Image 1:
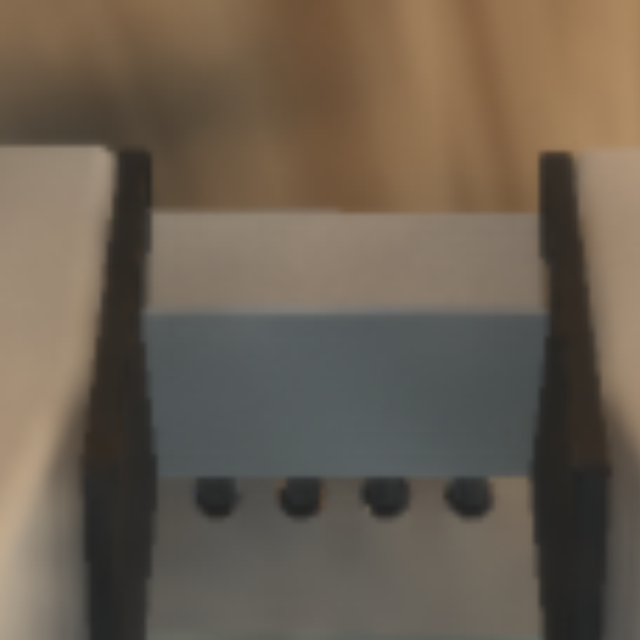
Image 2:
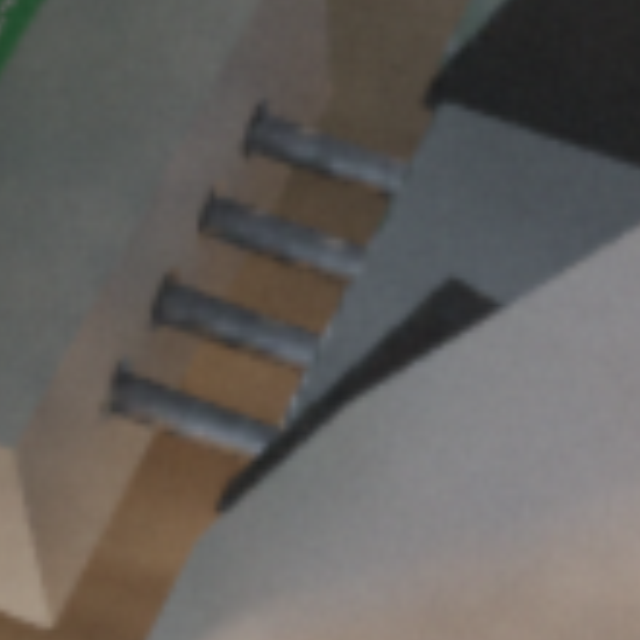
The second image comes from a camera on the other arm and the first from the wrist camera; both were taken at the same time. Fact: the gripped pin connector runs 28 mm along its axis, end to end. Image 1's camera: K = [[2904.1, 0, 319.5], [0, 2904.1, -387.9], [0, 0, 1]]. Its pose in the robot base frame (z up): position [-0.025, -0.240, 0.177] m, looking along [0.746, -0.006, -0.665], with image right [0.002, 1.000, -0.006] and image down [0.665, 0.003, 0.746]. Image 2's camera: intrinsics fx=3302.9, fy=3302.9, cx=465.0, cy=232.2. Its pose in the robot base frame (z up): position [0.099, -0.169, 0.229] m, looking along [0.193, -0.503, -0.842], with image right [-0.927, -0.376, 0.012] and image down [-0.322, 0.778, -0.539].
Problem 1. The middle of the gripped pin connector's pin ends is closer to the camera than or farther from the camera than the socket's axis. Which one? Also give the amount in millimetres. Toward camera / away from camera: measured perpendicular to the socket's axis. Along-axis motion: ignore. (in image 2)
Farther, 0.2 mm
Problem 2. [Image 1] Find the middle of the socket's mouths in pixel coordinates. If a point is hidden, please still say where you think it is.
(343, 494)
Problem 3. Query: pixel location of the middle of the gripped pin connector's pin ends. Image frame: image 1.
(343, 490)
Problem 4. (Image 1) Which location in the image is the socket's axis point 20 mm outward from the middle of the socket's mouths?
(344, 335)
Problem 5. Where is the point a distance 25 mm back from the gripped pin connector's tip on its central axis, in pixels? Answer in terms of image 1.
(344, 284)
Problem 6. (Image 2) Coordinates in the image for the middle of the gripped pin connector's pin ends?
(191, 259)
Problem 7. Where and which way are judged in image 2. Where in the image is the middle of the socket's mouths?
(187, 255)
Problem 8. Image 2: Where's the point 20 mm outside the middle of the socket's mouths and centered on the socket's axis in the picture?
(595, 400)
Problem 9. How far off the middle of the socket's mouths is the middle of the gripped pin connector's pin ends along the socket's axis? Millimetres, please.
0.2 mm
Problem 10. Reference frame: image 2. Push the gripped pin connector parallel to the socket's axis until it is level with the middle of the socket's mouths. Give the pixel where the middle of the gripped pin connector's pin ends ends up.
(187, 258)
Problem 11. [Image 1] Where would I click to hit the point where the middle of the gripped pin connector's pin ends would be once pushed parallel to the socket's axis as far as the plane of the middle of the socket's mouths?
(343, 491)
